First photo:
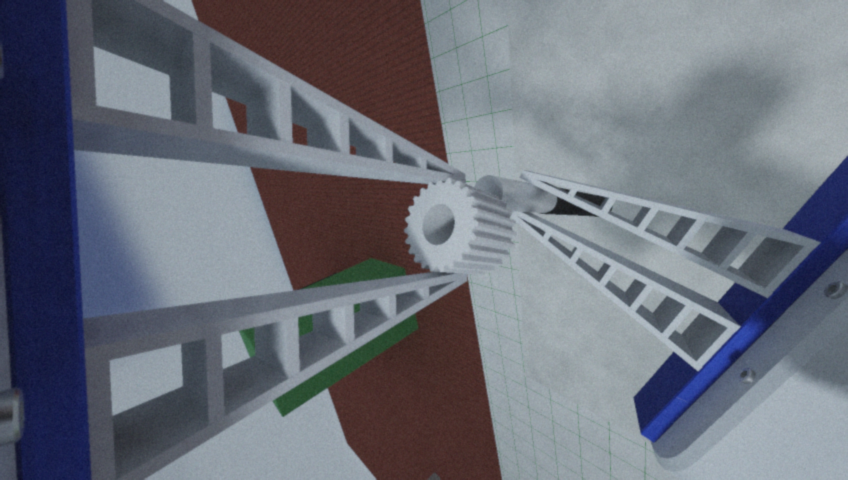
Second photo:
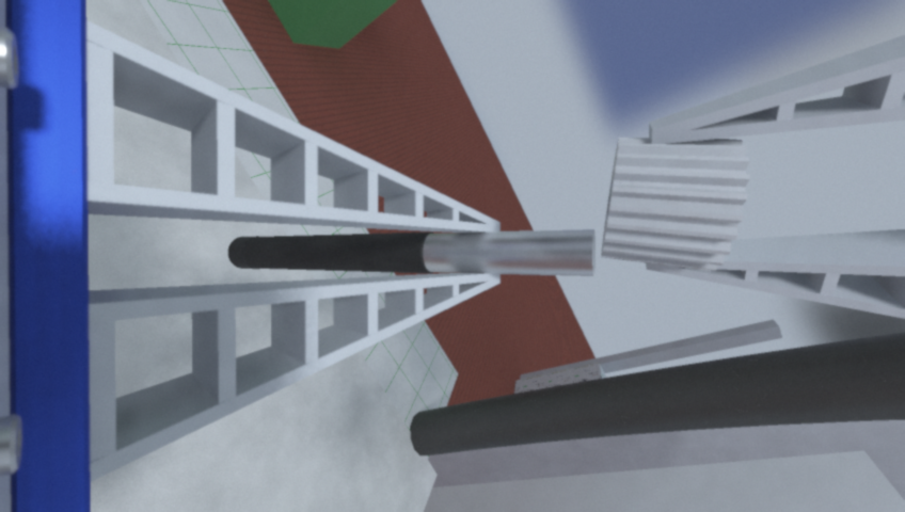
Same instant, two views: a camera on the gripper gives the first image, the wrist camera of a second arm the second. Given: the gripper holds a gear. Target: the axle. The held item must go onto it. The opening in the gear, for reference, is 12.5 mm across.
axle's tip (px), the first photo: (487, 192)
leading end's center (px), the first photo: (479, 233)
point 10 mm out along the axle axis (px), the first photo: (471, 190)
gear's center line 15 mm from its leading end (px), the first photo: (453, 227)
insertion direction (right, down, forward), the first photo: [0.67, -0.04, 0.74]
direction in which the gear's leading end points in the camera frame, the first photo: [0.67, 0.11, 0.74]
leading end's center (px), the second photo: (609, 199)
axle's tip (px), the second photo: (594, 252)
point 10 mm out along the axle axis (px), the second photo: (637, 252)
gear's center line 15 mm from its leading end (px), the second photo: (681, 204)
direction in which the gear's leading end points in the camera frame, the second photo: [-0.93, -0.13, 0.35]
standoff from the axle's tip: 3.8 mm
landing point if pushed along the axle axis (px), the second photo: (592, 200)
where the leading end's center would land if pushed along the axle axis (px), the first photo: (485, 233)
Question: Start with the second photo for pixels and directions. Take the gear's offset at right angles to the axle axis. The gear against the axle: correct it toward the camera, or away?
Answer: away
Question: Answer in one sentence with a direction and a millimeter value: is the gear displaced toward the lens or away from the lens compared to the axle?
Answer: It is displaced 5.5 mm toward the lens.
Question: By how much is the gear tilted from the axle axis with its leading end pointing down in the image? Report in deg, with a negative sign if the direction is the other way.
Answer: -8
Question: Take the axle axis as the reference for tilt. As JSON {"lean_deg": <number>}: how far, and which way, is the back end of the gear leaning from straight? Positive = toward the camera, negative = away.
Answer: {"lean_deg": -4}
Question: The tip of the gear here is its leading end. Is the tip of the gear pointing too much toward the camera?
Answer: Yes
